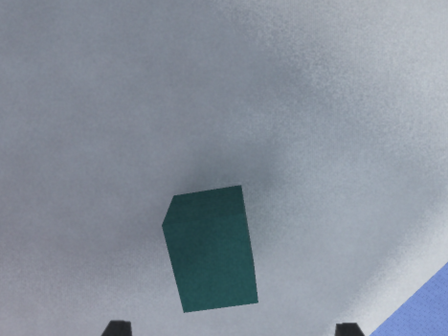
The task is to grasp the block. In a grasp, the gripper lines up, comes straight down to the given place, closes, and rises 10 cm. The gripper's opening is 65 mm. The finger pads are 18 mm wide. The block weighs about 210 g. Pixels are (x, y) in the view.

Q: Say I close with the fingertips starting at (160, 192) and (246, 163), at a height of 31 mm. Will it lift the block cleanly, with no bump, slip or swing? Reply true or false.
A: false
